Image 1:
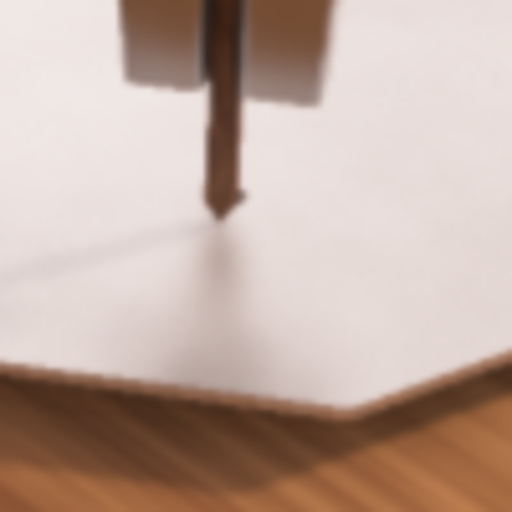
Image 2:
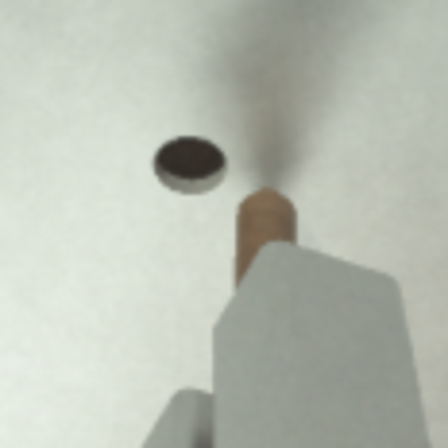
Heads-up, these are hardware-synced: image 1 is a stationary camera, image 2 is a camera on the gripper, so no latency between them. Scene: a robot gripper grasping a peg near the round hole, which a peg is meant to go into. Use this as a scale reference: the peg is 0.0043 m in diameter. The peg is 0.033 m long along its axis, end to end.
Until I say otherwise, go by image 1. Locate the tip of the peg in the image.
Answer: [219, 219]
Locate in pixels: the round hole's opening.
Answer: [226, 196]
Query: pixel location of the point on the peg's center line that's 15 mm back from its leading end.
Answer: [225, 110]
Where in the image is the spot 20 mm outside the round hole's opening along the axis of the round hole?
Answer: [232, 50]
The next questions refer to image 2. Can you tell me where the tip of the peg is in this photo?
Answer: [267, 191]
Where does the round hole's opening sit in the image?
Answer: [190, 165]
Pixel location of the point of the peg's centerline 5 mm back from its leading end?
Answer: [266, 236]
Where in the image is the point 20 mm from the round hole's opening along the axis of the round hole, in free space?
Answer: [173, 360]
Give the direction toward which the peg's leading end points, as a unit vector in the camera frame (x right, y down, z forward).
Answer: [0.08, -0.57, 0.82]
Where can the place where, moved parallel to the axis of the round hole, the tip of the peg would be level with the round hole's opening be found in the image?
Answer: [267, 189]
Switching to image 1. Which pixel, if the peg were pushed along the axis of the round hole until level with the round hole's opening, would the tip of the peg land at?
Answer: [219, 220]
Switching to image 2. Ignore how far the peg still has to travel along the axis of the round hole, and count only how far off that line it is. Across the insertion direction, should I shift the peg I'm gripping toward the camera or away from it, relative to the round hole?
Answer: I should shift it toward the camera.
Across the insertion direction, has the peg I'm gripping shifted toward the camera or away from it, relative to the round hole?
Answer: It has shifted away from the camera.
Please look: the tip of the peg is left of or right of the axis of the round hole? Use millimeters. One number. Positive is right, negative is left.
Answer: +5.7
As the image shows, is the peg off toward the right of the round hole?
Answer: Yes
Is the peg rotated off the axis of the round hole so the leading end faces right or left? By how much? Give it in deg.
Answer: 0 deg
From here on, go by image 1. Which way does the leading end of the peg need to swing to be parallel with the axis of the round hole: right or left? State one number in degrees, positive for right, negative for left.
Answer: 0
